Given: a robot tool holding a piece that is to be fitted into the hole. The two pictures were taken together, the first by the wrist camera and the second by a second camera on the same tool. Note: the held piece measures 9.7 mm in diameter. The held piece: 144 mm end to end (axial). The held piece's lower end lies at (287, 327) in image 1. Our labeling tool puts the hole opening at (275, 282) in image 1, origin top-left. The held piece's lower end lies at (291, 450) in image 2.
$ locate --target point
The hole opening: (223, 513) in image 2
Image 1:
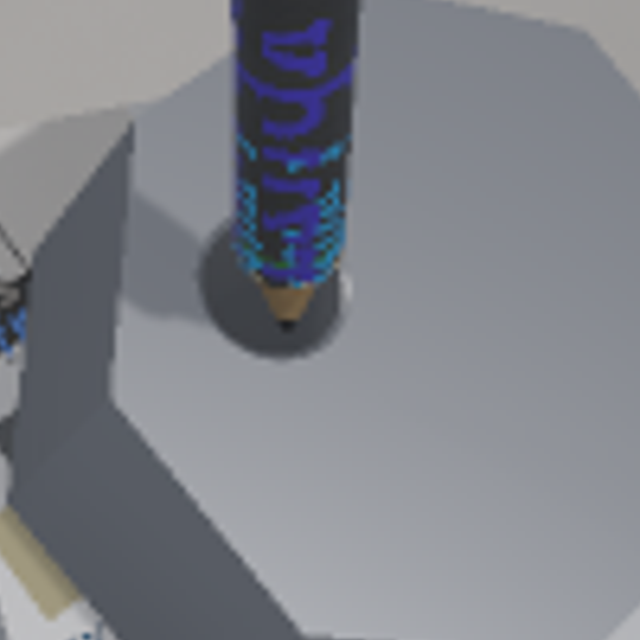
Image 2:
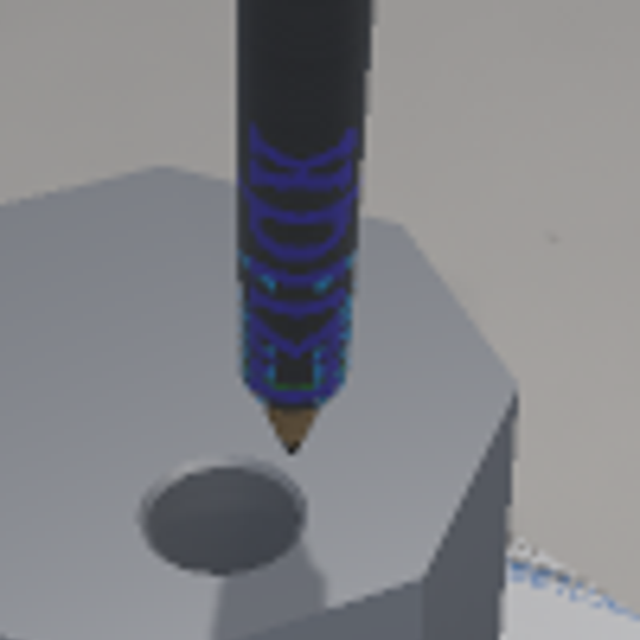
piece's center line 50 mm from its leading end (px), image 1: (295, 45)
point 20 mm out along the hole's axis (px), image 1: (346, 213)
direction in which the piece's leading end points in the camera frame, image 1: [-0.13, 0.53, 0.84]
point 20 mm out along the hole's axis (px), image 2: (219, 357)
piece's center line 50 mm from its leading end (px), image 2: (300, 167)
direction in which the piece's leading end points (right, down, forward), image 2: [-0.13, 0.53, 0.84]
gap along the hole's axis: 6.2 mm
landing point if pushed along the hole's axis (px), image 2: (291, 496)
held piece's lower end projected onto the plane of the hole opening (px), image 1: (266, 346)

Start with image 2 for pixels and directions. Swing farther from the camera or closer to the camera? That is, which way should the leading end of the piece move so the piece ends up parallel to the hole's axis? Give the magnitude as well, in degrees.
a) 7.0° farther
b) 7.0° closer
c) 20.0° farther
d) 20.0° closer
d

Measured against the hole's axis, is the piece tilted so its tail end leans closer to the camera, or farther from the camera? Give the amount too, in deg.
closer, 20.0°

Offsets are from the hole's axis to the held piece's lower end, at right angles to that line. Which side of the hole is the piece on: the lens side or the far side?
the far side

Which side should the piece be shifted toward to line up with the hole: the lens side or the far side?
the lens side

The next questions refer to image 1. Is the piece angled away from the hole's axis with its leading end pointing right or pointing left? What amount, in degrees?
right, 18.8°

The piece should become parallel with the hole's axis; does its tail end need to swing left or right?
right
